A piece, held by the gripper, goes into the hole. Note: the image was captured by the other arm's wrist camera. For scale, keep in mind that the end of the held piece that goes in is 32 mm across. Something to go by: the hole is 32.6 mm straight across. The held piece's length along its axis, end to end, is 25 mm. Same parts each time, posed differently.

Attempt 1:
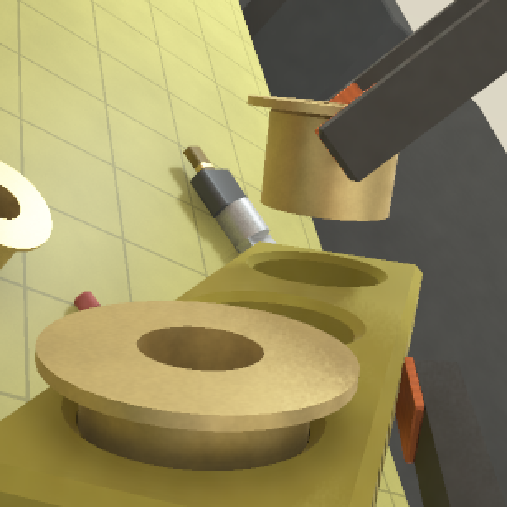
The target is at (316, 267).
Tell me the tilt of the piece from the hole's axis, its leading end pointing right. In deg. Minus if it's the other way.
0

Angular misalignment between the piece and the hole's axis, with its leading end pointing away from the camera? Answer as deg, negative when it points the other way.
0

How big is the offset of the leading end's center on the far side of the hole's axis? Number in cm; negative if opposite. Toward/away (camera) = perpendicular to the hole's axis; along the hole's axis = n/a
0.00

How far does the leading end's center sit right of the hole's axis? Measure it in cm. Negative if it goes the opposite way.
0.00
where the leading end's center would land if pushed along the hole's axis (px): (316, 267)
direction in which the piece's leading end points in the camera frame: [-0.10, 0.94, 0.31]

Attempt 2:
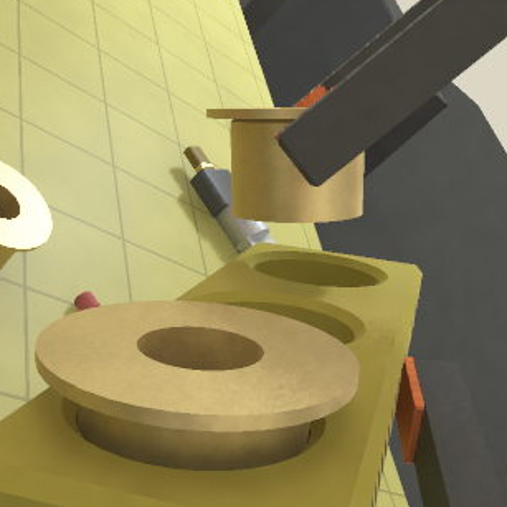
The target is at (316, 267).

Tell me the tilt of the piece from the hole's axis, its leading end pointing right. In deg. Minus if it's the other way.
6

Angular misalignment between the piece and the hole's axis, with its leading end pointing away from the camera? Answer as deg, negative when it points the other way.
-1

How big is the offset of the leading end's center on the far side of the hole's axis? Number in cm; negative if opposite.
-0.31

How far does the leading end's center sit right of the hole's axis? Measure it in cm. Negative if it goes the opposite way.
-0.65
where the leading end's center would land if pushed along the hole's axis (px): (290, 267)
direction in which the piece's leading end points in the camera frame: [0.01, 0.96, 0.29]

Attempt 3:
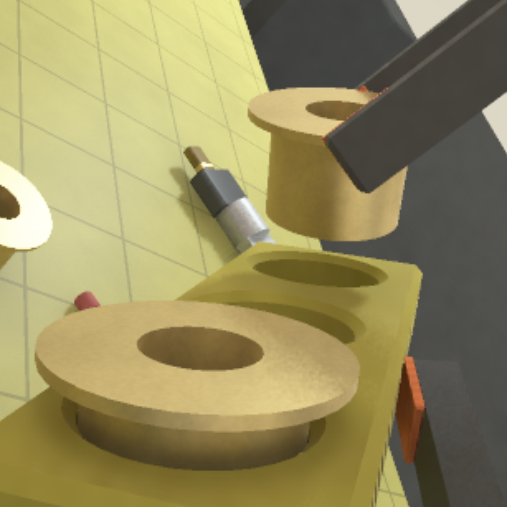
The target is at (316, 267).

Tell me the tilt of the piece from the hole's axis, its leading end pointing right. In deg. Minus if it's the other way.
1

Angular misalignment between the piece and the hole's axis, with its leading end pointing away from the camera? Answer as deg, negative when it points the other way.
13

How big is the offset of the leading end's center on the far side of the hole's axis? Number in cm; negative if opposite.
-0.55

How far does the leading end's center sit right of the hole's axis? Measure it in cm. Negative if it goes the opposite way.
0.20
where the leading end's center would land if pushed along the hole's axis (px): (323, 273)
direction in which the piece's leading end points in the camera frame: [-0.05, 0.86, 0.51]

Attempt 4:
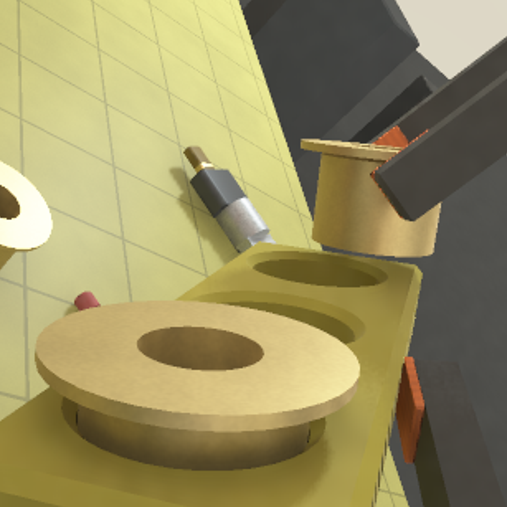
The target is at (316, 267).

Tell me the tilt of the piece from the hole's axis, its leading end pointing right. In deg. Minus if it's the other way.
0

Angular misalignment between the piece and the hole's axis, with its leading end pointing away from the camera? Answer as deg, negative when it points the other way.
-2

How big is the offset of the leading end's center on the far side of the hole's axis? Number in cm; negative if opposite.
1.10

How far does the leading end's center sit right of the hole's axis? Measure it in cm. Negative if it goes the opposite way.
1.33
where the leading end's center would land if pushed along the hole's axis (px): (368, 265)
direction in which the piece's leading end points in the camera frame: [-0.10, 0.96, 0.28]

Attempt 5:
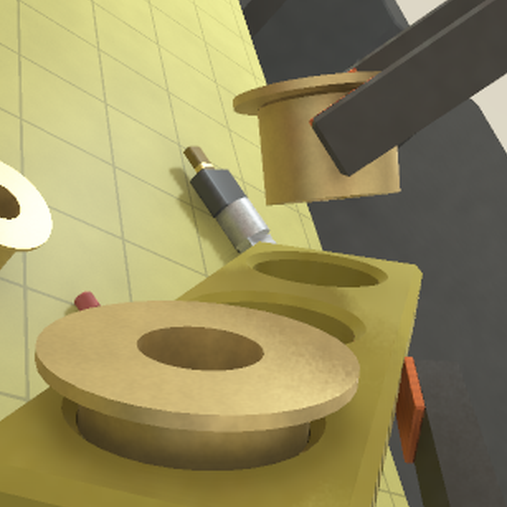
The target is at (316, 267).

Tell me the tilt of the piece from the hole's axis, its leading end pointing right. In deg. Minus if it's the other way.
12

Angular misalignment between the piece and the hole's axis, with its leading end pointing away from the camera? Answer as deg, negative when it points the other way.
-9

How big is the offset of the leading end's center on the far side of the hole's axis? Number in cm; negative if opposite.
-0.62

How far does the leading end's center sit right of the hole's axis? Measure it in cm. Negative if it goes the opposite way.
0.17
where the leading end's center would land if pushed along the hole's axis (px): (322, 274)
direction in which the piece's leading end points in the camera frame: [0.10, 0.99, 0.14]

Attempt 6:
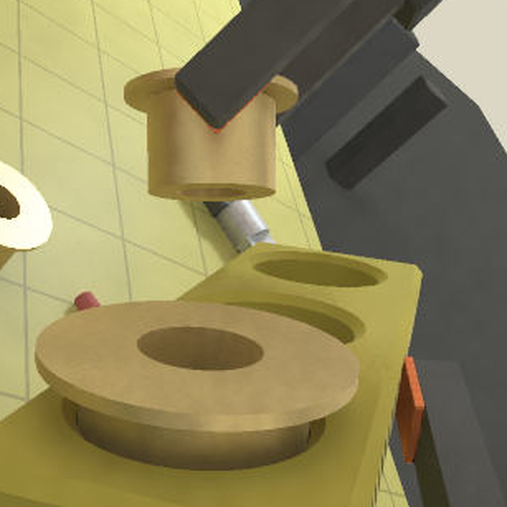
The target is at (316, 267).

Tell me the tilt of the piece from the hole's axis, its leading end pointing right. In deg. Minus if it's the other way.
6

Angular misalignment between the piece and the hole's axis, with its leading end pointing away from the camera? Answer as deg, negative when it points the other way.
-16

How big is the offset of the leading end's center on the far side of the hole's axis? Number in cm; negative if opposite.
0.14

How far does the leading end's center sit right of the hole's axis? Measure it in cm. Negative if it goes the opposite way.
-2.82
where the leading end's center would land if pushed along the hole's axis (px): (207, 254)
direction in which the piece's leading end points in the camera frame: [0.01, 1.00, 0.04]

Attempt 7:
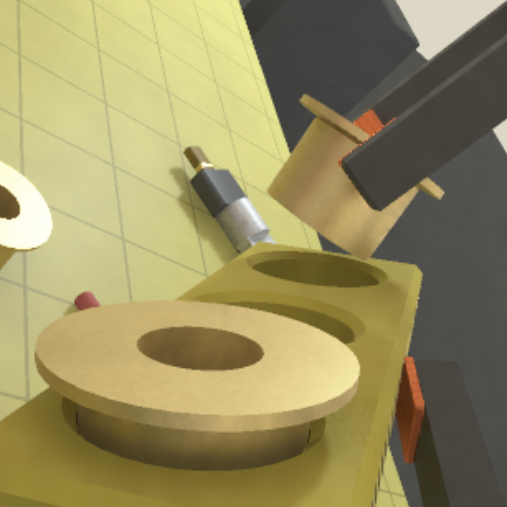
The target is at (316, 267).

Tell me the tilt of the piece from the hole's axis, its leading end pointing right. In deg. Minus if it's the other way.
-28

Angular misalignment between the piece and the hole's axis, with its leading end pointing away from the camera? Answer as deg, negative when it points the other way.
-5

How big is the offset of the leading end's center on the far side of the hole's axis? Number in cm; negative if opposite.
0.74

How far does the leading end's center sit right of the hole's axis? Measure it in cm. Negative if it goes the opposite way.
-0.12
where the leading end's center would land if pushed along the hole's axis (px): (312, 260)
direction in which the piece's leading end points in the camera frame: [-0.56, 0.79, 0.24]

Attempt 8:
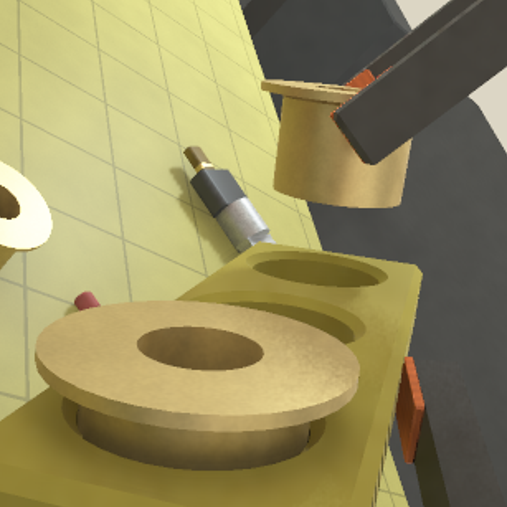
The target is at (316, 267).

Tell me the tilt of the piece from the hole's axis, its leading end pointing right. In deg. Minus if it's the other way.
-1

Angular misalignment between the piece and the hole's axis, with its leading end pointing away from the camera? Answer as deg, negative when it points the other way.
2

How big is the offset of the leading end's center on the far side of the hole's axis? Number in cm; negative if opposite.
0.21

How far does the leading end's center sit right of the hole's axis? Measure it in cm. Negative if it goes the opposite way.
0.25
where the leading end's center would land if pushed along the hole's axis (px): (326, 267)
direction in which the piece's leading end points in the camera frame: [-0.10, 0.93, 0.35]
